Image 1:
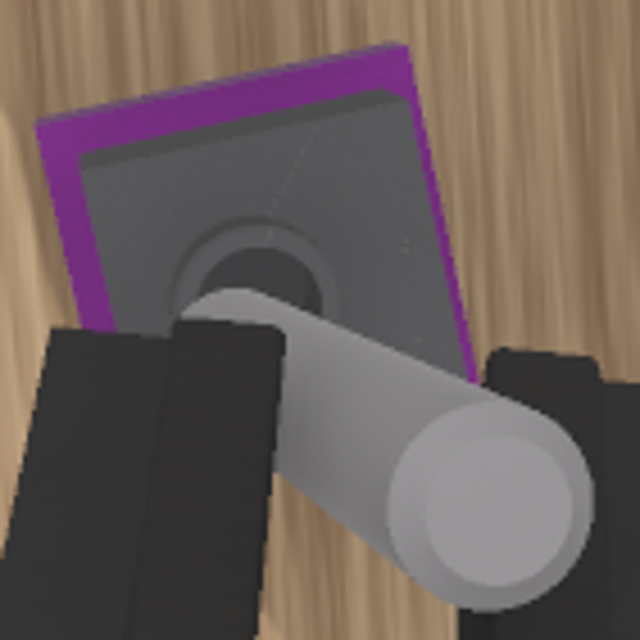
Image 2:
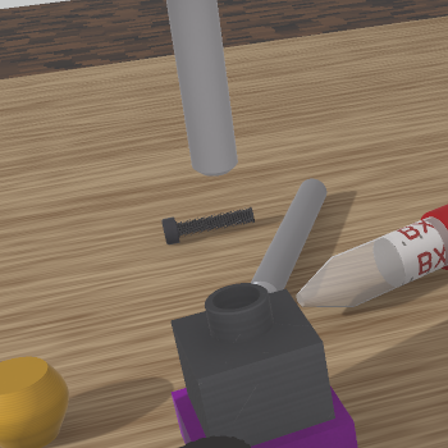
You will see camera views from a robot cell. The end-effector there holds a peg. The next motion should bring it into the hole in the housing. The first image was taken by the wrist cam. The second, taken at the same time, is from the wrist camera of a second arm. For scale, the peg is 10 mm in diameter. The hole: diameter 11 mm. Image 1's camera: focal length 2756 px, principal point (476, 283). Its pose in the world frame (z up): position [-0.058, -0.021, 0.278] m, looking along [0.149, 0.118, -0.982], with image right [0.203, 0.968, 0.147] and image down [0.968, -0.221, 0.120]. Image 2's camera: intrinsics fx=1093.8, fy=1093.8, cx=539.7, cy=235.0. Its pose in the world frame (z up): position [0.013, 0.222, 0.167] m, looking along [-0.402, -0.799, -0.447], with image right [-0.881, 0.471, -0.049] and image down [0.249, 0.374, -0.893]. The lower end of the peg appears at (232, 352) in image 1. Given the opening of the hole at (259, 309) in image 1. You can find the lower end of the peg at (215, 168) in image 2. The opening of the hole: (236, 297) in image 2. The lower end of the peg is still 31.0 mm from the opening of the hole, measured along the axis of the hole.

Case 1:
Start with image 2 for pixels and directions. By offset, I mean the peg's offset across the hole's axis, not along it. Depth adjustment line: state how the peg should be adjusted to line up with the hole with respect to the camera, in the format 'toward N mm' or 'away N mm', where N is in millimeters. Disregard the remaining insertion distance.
toward 4 mm

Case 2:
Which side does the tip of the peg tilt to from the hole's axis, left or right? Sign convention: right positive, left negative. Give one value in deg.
-3

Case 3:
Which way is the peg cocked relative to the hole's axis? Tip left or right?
Left

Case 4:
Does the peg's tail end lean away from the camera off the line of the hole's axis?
No

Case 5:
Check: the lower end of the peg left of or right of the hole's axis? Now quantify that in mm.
Right, 1 mm
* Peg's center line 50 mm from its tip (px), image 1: (367, 432)
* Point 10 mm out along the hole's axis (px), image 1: (268, 325)
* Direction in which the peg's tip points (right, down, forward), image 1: [-0.24, -0.07, 0.97]
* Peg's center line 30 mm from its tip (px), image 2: (197, 42)
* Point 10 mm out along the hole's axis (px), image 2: (228, 259)
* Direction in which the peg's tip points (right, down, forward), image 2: [-0.03, 0.86, 0.52]
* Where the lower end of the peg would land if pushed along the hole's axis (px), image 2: (239, 288)
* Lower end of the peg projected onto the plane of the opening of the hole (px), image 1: (210, 301)
